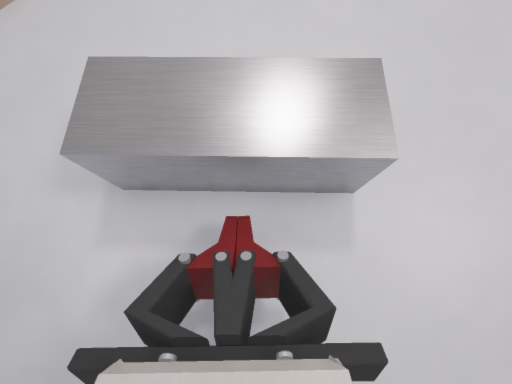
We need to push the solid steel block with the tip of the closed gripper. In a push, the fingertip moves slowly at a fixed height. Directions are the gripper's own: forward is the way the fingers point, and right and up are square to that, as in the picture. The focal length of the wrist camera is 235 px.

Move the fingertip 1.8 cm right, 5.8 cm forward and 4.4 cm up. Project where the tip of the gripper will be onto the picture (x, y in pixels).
[268, 116]

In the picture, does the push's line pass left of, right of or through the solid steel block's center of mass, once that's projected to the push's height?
Right of it

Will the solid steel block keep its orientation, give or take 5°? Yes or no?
No

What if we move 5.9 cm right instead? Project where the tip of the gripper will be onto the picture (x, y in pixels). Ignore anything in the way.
[348, 229]
